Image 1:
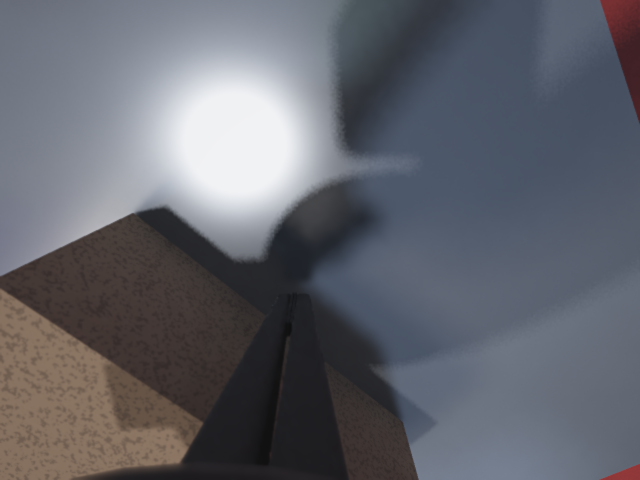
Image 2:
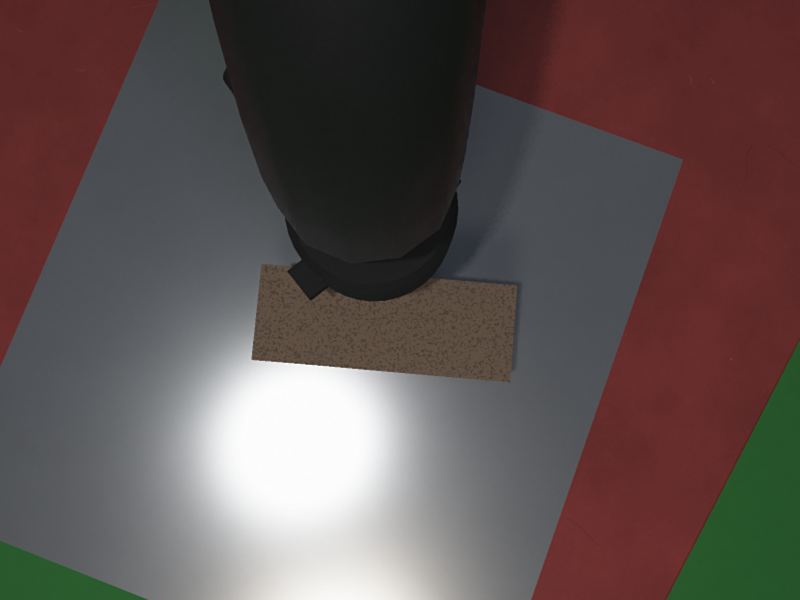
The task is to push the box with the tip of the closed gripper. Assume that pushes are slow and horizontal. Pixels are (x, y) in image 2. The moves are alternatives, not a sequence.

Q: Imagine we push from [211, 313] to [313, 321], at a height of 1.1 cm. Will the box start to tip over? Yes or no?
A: No

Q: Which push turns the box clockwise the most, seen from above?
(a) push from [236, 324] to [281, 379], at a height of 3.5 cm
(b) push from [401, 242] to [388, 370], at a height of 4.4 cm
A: (b)

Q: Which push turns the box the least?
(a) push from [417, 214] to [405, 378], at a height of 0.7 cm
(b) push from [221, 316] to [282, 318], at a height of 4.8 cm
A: (b)
